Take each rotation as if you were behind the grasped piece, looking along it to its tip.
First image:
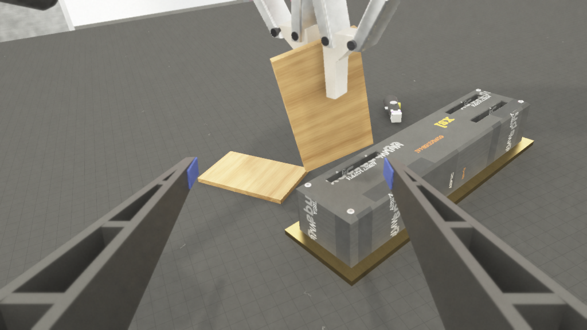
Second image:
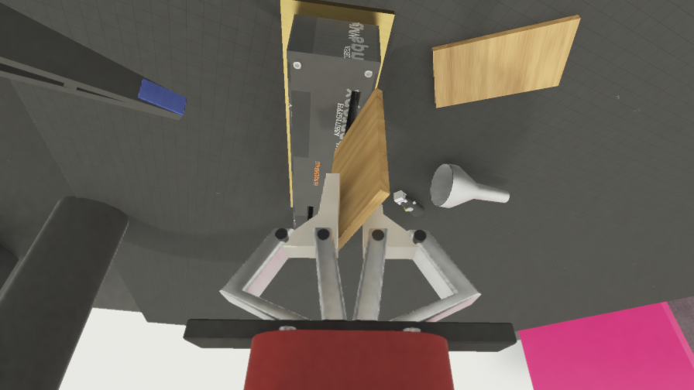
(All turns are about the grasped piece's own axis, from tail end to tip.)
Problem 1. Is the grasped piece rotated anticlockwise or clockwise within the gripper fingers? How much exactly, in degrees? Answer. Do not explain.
Clockwise, 29 degrees
